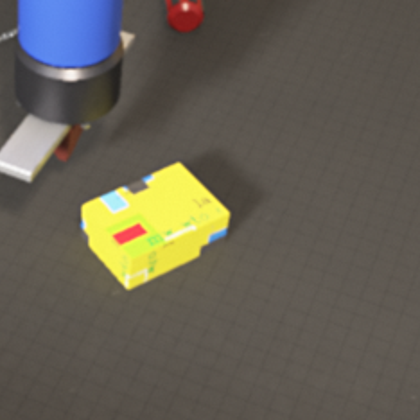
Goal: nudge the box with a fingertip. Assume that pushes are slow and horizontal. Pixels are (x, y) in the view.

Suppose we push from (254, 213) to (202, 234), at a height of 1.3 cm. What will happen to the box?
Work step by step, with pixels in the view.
In the view, it goes mostly left.
The center of mass is at (154, 224).
The push's line passes below the center of mass.
Pushing left, below the center of mass, turns it clockwise.
Answer: It slides, and turns clockwise by about 15° (seen from above).
